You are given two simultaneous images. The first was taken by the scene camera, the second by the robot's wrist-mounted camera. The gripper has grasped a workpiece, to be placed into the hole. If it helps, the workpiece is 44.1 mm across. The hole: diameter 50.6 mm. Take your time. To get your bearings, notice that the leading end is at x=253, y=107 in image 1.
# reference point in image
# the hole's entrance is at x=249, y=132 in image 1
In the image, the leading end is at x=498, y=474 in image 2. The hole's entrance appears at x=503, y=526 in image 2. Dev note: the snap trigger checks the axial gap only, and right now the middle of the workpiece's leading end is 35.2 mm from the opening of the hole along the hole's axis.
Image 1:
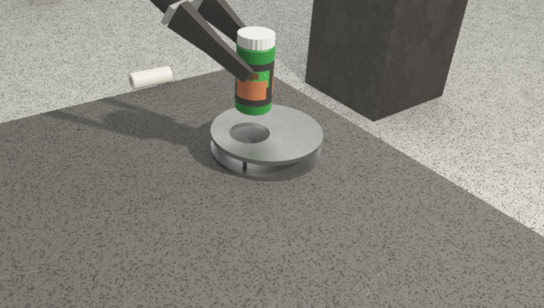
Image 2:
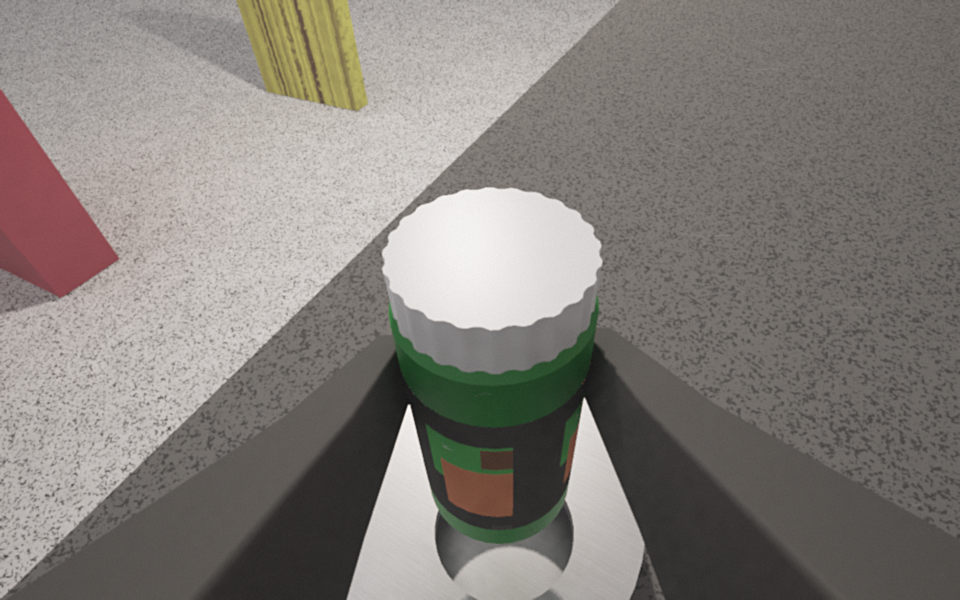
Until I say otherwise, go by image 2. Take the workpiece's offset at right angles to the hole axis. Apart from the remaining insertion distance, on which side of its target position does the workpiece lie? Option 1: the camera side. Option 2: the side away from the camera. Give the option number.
2

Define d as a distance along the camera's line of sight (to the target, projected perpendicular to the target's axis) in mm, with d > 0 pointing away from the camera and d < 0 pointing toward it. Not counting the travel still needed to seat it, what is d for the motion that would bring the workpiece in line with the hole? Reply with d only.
-2.7

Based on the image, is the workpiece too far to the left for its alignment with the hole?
Yes

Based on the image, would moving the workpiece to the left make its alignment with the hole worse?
Yes
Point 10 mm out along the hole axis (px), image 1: x=249, y=125
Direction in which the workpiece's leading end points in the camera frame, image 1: [-0.06, 0.84, 0.55]
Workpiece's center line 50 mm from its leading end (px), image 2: x=495, y=380
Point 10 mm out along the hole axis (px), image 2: x=503, y=515
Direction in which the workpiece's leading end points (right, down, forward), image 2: [0.04, 0.71, 0.71]
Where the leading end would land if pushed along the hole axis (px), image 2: x=500, y=519
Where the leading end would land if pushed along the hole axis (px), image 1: x=251, y=132

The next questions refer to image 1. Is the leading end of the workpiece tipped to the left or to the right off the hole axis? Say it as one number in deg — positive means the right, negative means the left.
0.0

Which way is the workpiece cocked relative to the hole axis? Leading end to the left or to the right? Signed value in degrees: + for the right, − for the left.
0.0
